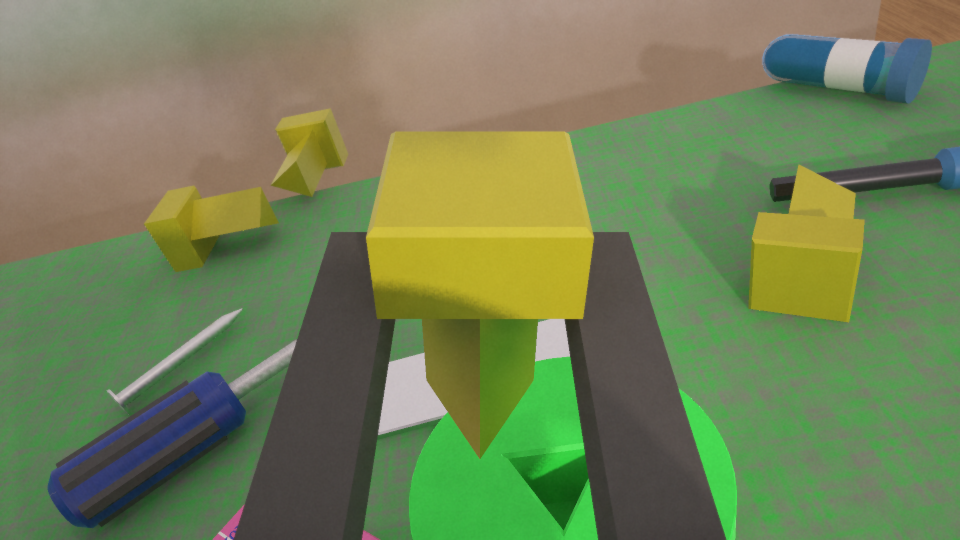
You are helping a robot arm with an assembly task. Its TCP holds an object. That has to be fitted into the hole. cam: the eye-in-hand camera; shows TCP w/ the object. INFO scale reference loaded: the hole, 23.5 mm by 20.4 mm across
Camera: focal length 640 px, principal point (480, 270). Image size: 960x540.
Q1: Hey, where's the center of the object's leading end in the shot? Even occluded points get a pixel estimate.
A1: (479, 404)
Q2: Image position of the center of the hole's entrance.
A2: (557, 474)
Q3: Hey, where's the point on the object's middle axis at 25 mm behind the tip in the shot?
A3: (479, 314)
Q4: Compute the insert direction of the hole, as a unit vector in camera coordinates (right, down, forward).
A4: [0.22, 0.77, 0.60]
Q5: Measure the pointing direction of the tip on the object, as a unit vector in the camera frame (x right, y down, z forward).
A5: [0.00, 0.79, 0.62]
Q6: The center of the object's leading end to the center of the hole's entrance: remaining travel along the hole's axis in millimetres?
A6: 32 mm
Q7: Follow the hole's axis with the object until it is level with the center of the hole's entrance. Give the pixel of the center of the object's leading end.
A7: (509, 491)
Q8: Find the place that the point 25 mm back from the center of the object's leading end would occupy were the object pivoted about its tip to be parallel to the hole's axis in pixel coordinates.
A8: (450, 316)
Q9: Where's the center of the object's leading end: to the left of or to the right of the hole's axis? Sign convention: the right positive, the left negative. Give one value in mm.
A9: -12
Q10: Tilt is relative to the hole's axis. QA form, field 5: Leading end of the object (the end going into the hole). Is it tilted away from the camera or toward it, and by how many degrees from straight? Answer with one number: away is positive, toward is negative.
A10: 2°
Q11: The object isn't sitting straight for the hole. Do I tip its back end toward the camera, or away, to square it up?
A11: Away
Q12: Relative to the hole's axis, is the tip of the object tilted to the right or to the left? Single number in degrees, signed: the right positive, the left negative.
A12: -12
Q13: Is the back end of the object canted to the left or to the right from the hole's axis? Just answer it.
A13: right
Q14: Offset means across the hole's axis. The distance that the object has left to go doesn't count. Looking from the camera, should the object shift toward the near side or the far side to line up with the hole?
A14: Far side
